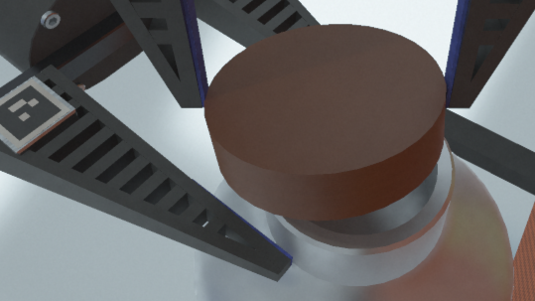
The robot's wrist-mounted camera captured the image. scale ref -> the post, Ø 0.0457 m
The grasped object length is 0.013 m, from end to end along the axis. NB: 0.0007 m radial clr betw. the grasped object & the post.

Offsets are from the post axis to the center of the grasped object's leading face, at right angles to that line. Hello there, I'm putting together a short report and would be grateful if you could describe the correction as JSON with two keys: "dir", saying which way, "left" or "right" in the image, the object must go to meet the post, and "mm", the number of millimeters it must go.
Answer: {"dir": "right", "mm": 6.4}
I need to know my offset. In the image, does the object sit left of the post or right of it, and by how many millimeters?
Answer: Left of it, 6.4 mm
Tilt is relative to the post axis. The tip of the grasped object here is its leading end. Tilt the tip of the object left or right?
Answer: Left
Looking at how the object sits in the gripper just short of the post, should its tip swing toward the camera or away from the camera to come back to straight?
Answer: Its tip should swing 11° away from the camera.
